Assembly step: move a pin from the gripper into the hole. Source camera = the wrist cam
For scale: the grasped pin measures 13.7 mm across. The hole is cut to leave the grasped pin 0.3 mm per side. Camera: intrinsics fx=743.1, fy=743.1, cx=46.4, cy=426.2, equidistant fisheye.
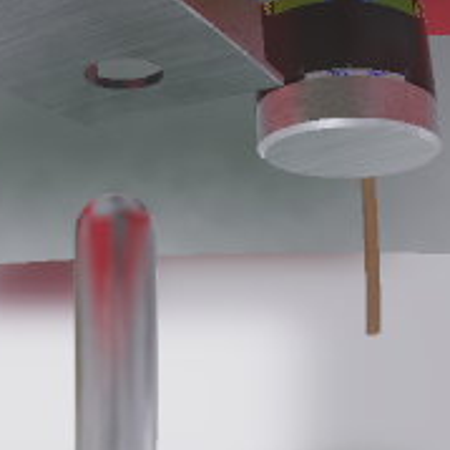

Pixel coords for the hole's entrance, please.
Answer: [123, 74]
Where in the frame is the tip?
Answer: [115, 195]
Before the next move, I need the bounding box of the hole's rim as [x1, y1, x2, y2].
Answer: [83, 58, 164, 89]
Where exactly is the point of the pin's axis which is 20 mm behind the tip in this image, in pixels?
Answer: [116, 313]
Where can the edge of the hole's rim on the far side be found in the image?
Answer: [124, 89]
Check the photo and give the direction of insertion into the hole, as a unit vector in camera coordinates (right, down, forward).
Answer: [0.00, -1.00, -0.06]
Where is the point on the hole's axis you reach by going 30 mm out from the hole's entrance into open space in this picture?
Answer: [127, 235]
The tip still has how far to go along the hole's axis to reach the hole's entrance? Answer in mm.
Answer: 23.9 mm
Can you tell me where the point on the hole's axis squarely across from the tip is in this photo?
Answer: [126, 201]
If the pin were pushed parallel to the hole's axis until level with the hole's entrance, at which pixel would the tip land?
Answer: [112, 65]
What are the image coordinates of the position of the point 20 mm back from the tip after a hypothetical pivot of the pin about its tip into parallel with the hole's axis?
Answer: [116, 313]
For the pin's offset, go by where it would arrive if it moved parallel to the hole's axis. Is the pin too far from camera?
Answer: No
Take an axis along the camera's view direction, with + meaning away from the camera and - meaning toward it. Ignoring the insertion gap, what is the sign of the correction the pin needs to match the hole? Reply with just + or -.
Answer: +
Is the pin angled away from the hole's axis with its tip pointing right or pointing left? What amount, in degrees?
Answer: 0.0°
